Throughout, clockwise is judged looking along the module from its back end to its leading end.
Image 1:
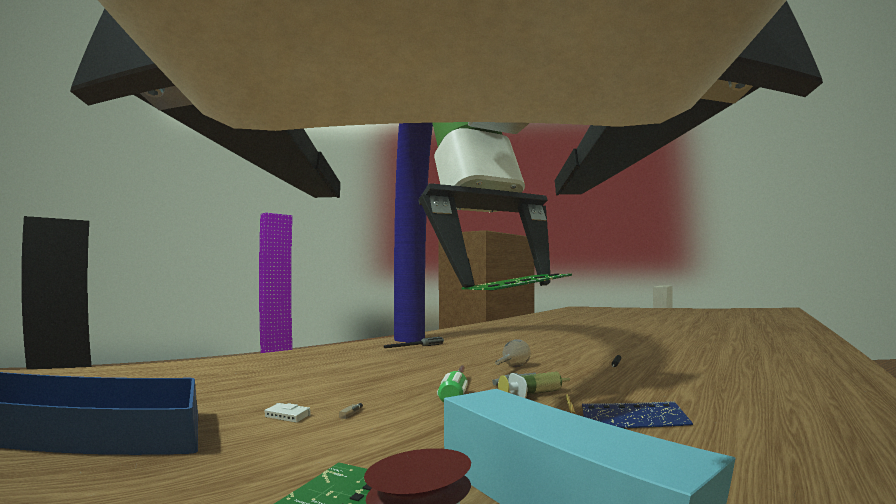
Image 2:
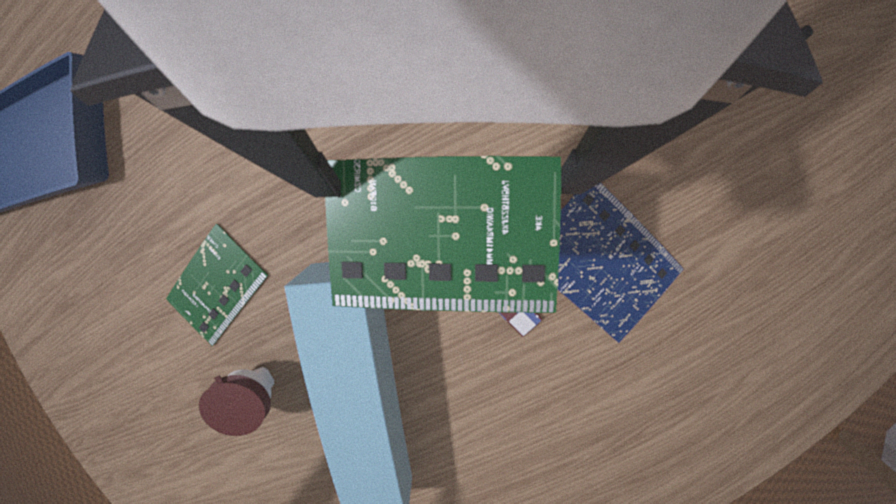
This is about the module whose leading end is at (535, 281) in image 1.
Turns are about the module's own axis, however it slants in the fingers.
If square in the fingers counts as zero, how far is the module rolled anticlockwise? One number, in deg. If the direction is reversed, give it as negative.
-7

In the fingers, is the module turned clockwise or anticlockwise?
Clockwise
